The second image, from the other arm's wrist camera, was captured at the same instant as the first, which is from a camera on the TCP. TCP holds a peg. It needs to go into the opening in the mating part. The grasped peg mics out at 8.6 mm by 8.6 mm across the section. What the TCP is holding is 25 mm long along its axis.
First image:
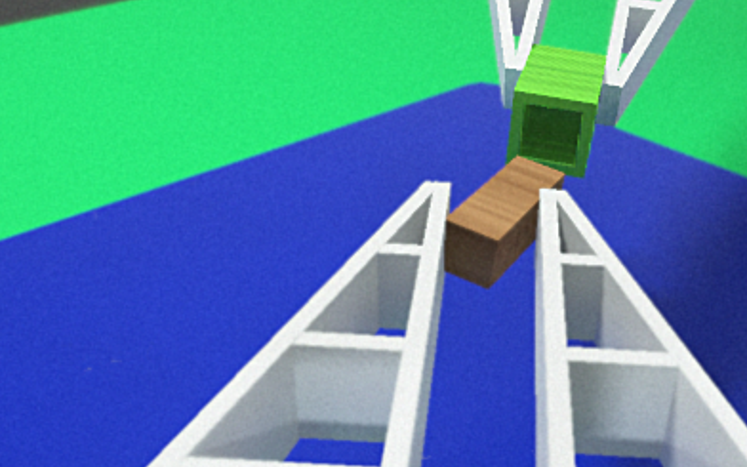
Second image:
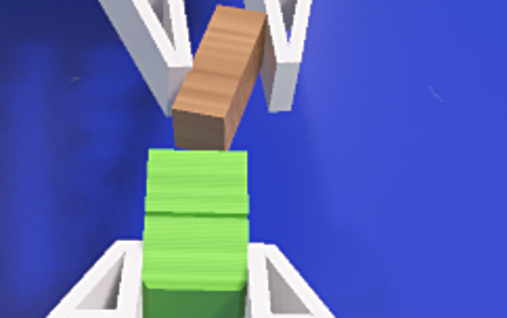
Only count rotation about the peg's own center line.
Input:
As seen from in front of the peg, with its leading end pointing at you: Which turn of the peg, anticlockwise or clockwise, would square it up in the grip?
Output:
clockwise
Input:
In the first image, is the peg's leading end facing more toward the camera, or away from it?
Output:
away
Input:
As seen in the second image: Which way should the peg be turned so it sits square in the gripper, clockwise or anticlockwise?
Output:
clockwise
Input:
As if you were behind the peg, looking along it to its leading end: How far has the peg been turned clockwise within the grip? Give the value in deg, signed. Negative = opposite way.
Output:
7
